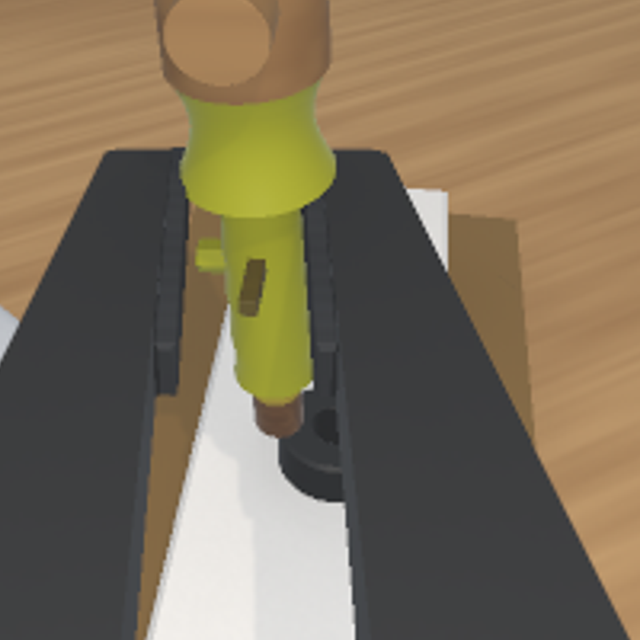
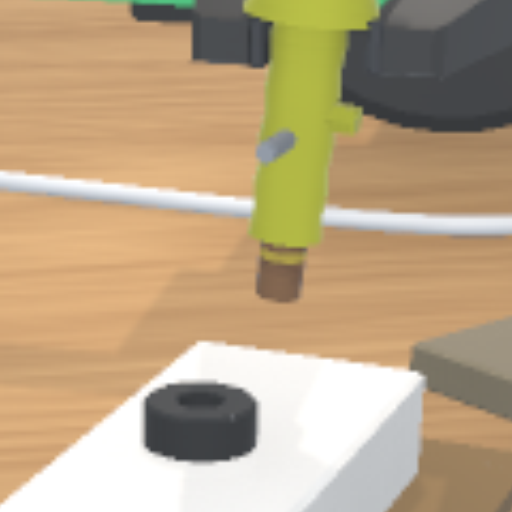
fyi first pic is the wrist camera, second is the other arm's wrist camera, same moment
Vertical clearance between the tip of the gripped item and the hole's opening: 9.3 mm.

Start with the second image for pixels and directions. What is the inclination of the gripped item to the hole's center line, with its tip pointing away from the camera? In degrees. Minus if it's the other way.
1
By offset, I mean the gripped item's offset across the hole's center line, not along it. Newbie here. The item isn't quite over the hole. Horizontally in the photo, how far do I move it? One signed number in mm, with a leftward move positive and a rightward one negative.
+7.7 mm
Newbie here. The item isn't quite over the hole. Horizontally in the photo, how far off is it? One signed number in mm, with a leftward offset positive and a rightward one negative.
-7.7 mm
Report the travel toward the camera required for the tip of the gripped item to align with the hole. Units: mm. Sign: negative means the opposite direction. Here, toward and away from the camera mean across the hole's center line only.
7.1
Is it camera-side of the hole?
No.
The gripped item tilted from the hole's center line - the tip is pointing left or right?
left
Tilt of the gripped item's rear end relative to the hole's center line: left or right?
right
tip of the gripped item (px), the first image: (279, 419)
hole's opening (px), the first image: (334, 424)
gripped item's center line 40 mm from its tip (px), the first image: (247, 64)
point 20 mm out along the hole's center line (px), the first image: (340, 275)
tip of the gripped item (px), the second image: (277, 295)
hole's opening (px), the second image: (200, 399)
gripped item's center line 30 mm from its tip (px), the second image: (312, 7)
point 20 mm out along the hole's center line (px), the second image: (205, 211)
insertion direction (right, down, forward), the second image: [-0.02, 0.90, 0.43]
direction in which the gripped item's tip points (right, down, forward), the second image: [-0.09, 0.89, 0.45]
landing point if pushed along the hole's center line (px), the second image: (274, 379)
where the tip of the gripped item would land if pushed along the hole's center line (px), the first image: (278, 488)
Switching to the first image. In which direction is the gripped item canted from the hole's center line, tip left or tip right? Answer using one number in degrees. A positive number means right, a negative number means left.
5
